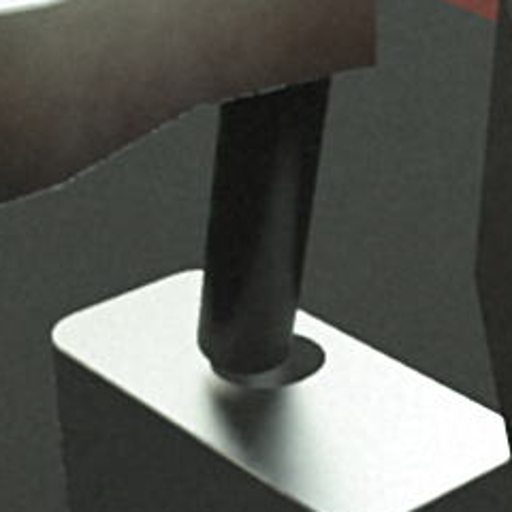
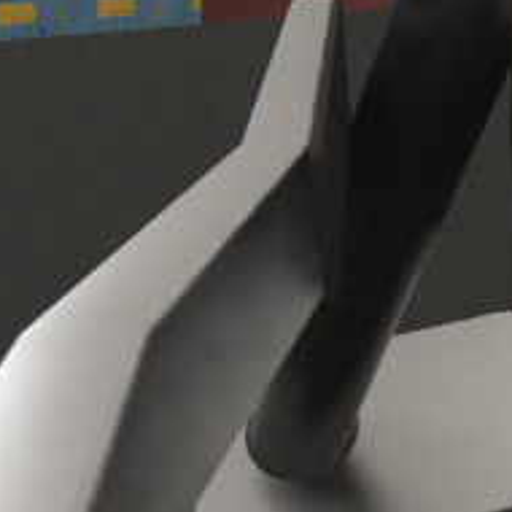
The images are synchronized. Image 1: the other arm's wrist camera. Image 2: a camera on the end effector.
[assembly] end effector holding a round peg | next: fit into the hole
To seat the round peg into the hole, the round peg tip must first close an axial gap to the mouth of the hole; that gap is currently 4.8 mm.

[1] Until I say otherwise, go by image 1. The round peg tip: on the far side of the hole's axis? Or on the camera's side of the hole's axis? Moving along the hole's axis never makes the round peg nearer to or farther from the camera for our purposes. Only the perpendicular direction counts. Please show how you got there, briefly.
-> Image 1: tip at [244, 339], hole at [267, 358]
Image 2: tip at [297, 433], hole at [302, 427]
Let g be the gap along the axis, d the offset away from image 1's camera, and s the offset to the right in image 1
s ≈ -4.0 mm
In image 1 it looks 3.4 mm out along the axis: 0.87 g + 0.49 d = 3.4
In image 2 it looks -1.1 mm across the axis (right is positive): -0.8 d + 0.59 s = -1.1
Solving: g = 4.8 mm, d = -1.6 mm
=> Camera's side

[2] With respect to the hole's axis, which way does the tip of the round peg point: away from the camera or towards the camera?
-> Away
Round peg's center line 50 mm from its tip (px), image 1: [272, 115]
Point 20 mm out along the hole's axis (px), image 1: [263, 256]
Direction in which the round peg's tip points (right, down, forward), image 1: [-0.10, 0.77, 0.63]
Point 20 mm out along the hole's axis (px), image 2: [292, 358]
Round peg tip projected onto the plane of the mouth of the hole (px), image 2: [300, 449]
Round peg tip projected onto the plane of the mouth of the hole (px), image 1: [245, 364]
